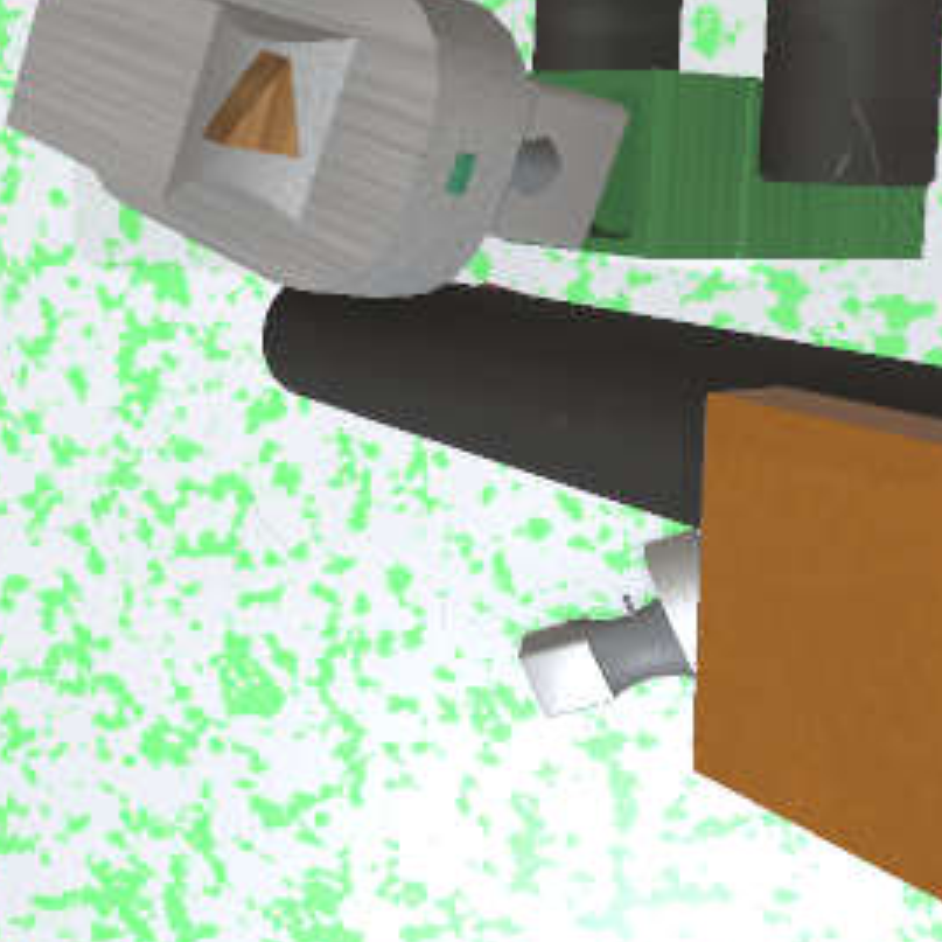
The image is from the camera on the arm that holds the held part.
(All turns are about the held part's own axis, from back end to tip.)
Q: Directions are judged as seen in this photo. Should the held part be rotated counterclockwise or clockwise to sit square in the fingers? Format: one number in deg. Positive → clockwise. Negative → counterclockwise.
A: -15
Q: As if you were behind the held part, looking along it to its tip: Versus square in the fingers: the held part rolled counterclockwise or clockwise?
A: Clockwise
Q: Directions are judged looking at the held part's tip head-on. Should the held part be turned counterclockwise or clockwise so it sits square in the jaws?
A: Clockwise
